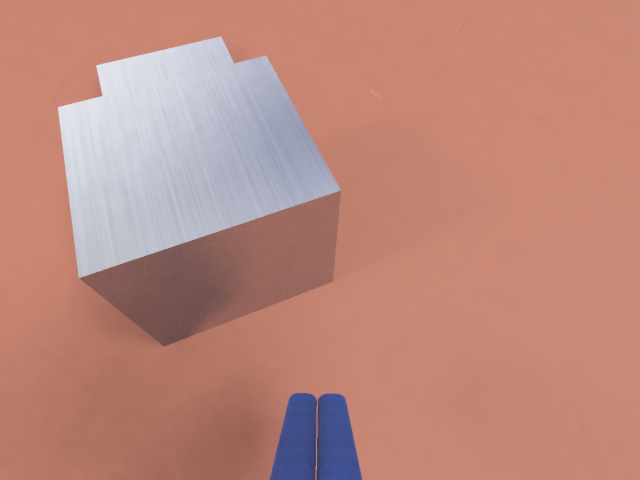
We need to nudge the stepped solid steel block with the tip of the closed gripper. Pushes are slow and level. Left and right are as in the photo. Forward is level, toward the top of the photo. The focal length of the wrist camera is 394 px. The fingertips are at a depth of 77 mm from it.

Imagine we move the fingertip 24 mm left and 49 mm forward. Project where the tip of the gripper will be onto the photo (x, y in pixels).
(223, 213)

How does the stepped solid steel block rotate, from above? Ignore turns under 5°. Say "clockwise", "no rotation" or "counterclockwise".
no rotation
